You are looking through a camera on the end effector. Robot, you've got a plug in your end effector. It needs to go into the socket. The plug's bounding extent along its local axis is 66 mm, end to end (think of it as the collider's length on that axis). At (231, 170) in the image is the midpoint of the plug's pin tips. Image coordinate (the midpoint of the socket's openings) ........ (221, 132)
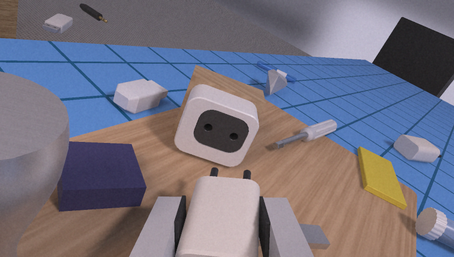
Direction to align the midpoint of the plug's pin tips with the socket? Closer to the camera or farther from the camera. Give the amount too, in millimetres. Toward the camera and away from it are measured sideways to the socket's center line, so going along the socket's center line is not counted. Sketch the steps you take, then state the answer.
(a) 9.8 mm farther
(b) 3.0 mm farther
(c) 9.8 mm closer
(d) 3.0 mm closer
Tip at (231, 170), socket at (221, 132)
Gap along the axis ≈ 40.3 mm
Pushed straight in, it lands at (231, 136)
Its miss has a component of 3.8 px farther from the camera
Scale that way ≈ 1.25 px/mm
Offset = 3.8 / 1.25 = 3.0 mm
Answer: d
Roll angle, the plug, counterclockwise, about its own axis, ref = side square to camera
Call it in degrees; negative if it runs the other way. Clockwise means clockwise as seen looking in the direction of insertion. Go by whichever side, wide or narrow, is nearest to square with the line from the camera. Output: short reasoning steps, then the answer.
Across its tip, its midline runs from (211, 169) to (250, 172)
Square to the camera, that would run from (211, 167) to (250, 174)
So it's rolled about 6° counterclockwise
Answer: 6
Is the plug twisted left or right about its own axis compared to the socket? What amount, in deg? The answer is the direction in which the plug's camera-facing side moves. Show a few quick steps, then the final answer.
Across its tip, its midline runs from (211, 169) to (250, 172)
Matched to the socket, that would run from (212, 163) to (249, 177)
So it's rolled about 21° left
Answer: 21° left
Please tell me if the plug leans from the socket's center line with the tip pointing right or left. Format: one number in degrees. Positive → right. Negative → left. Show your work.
Tip at (231, 170)
50 mm back along its center line: (220, 240)
If it were straight, that would be at (230, 237)
The difference has a component of 10.2 px left
At about 2.23 px/mm, that's 10.2 / 2.23 = 4.6 mm
Its back end leans asin(4.6 / 50) = 5° that way, so its tip points right
Answer: 5
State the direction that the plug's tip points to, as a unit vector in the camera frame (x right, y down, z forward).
[0.12, -0.52, 0.84]
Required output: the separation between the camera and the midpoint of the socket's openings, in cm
21.9 cm
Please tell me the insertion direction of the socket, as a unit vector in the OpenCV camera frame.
[0.02, -0.49, 0.87]
